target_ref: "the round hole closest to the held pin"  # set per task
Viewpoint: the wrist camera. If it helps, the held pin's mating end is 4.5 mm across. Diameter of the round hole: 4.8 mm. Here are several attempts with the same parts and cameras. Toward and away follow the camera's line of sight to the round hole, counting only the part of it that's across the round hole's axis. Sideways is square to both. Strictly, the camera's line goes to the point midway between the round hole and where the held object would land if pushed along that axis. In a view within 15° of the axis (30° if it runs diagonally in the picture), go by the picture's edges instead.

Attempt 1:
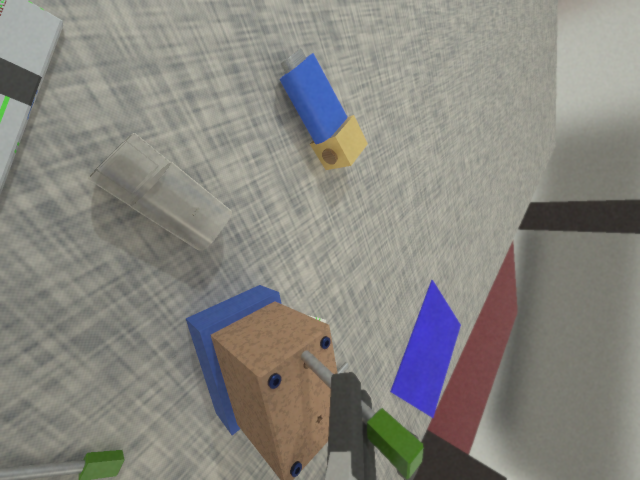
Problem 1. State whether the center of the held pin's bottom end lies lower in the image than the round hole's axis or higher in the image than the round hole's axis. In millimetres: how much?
2.0 mm higher

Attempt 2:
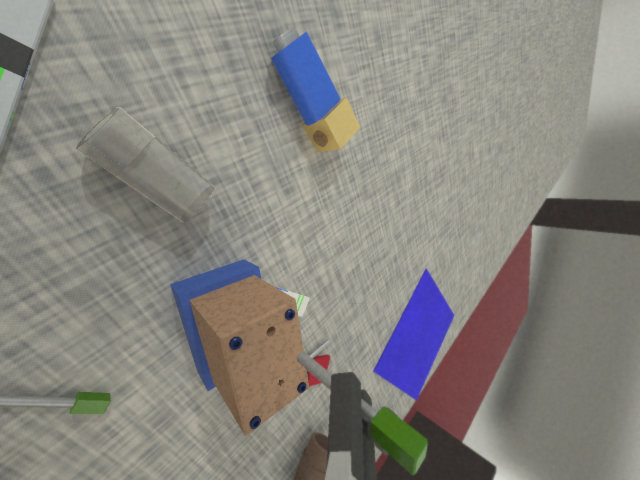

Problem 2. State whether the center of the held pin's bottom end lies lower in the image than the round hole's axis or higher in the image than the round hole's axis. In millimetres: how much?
0.0 mm

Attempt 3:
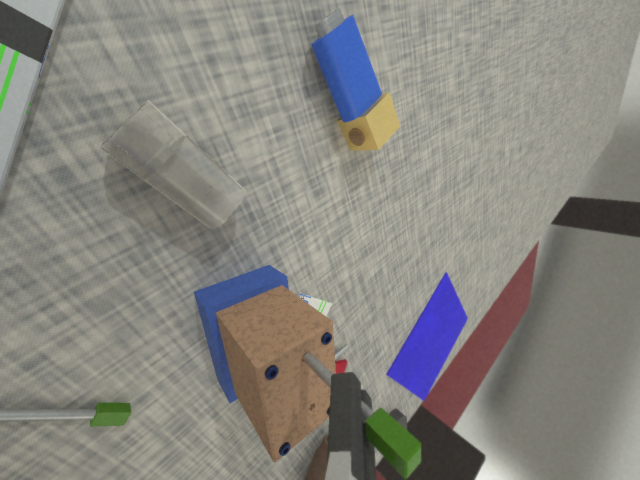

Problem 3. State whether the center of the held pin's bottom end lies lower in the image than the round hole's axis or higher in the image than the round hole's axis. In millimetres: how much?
0.2 mm higher

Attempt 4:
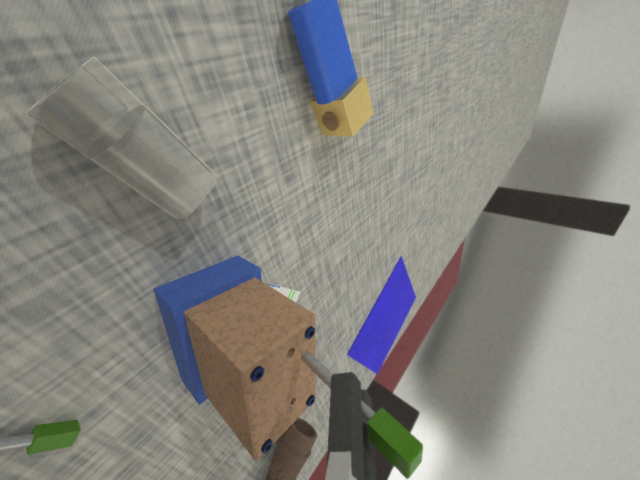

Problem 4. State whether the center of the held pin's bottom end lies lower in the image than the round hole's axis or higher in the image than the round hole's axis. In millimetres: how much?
2.7 mm higher

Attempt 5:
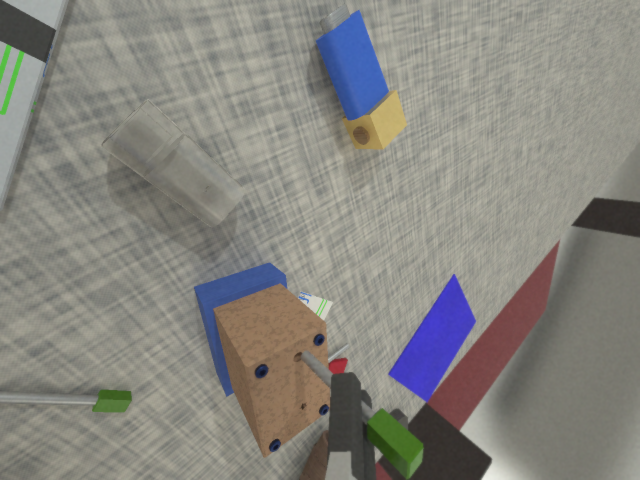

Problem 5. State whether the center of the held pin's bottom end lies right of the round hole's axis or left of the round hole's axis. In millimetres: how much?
2.5 mm right
